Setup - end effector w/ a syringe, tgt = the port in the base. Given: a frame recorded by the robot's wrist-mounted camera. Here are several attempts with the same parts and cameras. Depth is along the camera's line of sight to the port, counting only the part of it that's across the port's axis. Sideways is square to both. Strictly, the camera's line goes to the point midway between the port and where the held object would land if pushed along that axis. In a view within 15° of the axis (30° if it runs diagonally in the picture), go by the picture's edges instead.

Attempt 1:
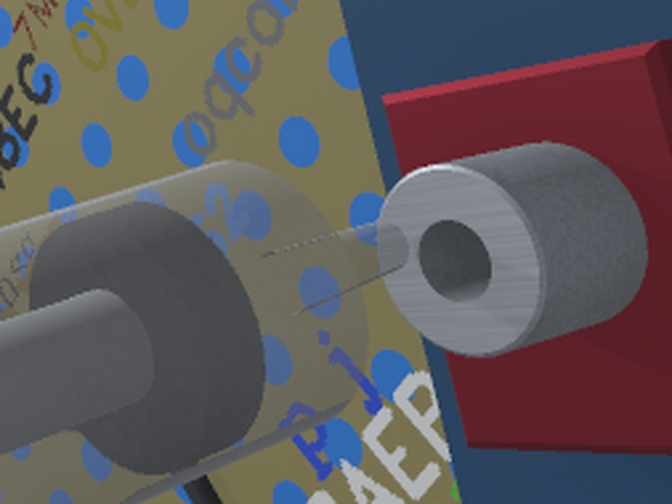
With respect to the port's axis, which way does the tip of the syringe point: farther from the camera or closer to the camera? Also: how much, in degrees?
closer, 2 deg

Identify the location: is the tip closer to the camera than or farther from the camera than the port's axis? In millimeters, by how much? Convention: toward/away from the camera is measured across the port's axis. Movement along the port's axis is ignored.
farther, 4 mm

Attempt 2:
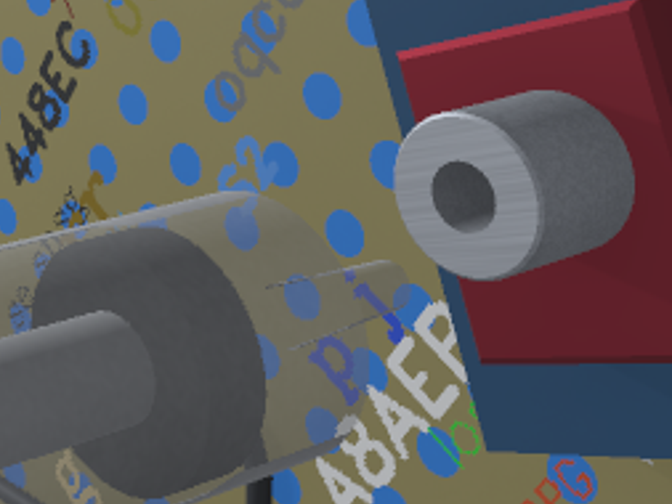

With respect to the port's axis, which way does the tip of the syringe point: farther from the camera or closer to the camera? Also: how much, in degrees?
0 deg

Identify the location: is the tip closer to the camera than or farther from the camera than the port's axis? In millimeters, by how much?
closer, 5 mm

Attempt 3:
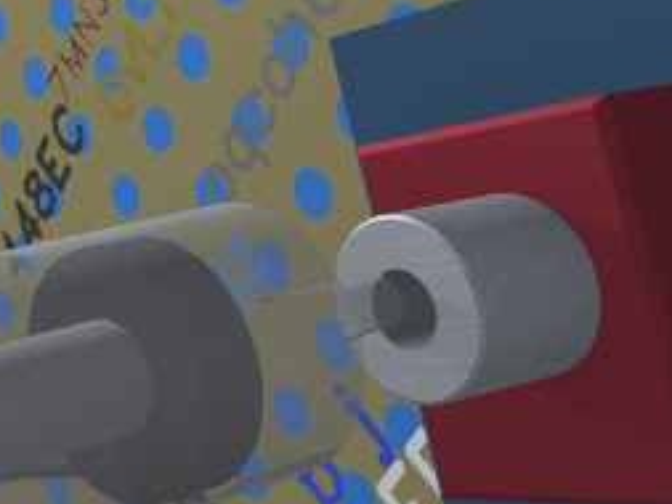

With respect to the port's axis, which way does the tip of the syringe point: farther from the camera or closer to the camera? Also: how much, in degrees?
farther, 4 deg

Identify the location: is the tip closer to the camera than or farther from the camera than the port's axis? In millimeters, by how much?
farther, 2 mm

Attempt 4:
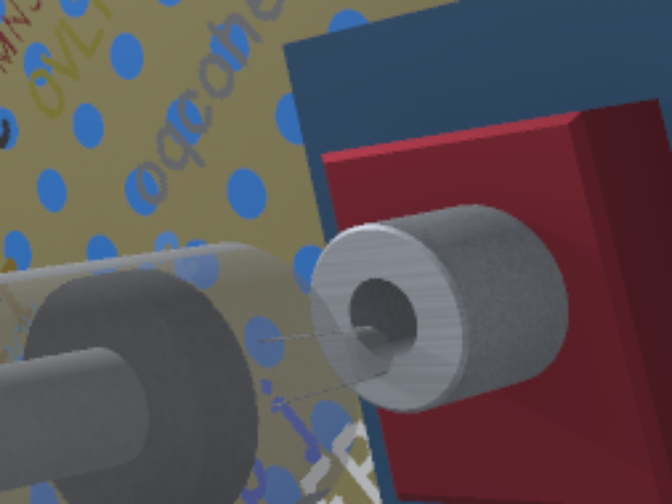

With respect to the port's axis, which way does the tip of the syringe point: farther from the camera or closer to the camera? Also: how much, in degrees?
farther, 2 deg

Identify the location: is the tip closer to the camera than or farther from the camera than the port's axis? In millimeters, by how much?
farther, 2 mm

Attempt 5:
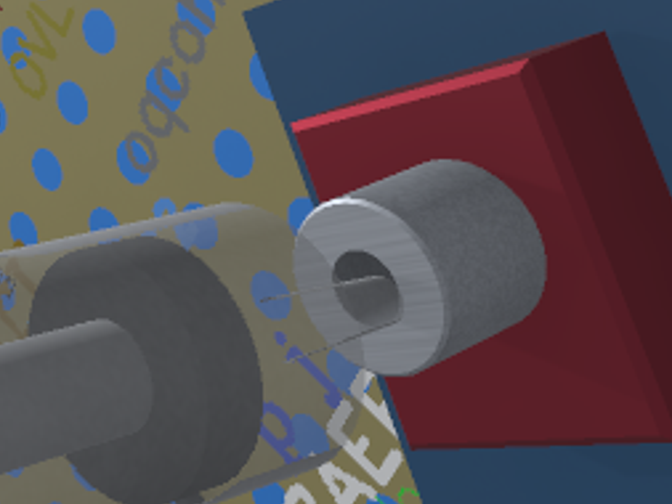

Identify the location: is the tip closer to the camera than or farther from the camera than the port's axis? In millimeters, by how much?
closer, 2 mm

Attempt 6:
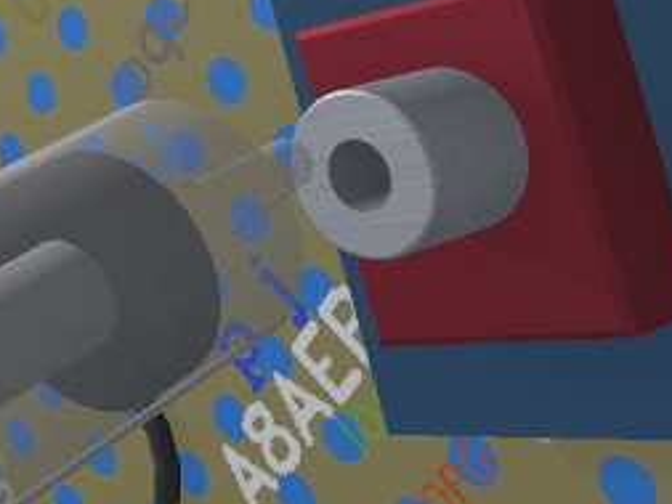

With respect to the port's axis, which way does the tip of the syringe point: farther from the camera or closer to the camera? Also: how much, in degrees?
farther, 3 deg

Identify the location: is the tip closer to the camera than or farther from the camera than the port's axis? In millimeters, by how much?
closer, 2 mm

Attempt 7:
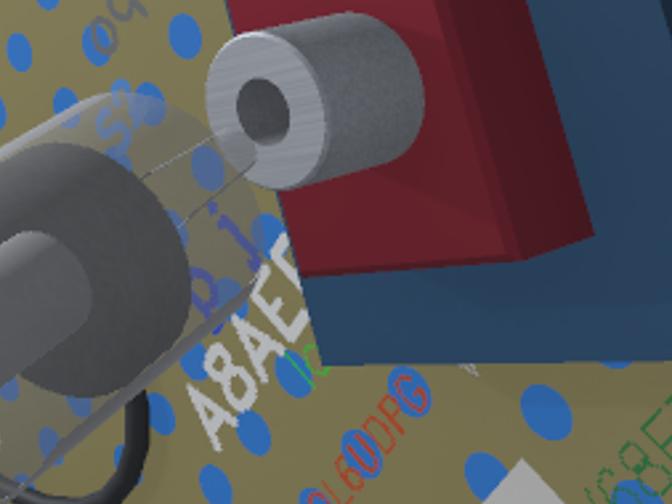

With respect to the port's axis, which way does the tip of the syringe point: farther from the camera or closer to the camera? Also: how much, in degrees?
farther, 12 deg

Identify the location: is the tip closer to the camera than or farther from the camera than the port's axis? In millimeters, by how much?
closer, 7 mm

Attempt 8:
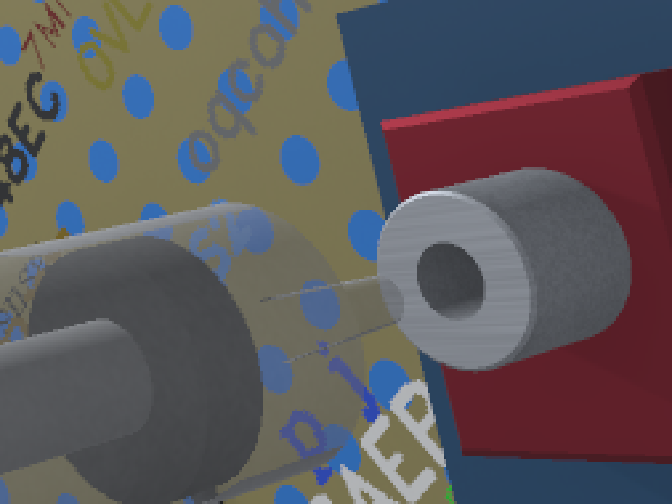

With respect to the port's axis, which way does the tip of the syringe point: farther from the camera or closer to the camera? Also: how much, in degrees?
0 deg

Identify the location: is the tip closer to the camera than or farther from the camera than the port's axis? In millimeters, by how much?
0 mm
